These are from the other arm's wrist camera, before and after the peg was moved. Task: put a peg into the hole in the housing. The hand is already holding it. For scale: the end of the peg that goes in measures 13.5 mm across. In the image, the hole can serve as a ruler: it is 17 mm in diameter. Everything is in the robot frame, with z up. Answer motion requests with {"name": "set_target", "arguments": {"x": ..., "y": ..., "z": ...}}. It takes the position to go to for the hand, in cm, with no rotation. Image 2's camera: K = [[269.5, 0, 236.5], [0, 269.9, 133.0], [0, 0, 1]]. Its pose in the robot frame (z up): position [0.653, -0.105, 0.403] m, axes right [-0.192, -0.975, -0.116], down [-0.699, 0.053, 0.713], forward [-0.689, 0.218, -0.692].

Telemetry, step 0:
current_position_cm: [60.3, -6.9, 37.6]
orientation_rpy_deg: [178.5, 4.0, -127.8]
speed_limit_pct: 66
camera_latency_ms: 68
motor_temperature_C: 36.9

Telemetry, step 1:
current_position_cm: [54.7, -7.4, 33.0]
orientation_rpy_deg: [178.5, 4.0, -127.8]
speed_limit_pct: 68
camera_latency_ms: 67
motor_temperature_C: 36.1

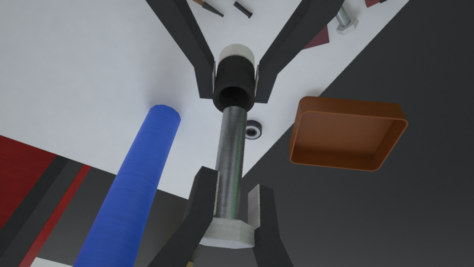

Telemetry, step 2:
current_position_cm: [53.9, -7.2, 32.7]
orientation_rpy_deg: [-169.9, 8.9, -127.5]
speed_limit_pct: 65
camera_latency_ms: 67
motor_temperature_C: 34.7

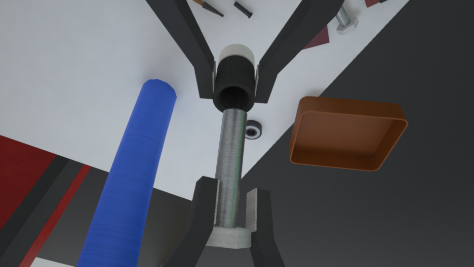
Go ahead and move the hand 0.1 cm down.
{"name": "set_target", "arguments": {"x": 53.9, "y": -7.2, "z": 32.6}}
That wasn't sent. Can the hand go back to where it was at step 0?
{"name": "set_target", "arguments": {"x": 60.3, "y": -6.9, "z": 37.6}}
